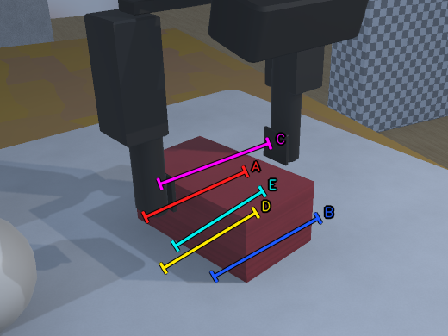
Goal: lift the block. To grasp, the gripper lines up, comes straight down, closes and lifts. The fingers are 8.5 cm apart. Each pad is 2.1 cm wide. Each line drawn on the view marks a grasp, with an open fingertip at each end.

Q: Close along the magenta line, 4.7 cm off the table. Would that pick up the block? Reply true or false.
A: false
